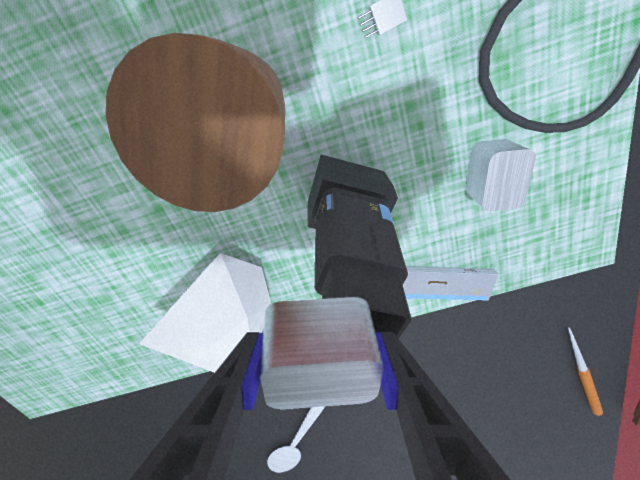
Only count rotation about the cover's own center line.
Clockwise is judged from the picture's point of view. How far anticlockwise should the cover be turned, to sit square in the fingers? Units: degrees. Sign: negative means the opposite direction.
0
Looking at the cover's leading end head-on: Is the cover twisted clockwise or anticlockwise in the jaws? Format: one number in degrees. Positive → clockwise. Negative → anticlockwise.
0
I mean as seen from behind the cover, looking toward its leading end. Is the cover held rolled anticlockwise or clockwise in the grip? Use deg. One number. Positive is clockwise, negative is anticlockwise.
0
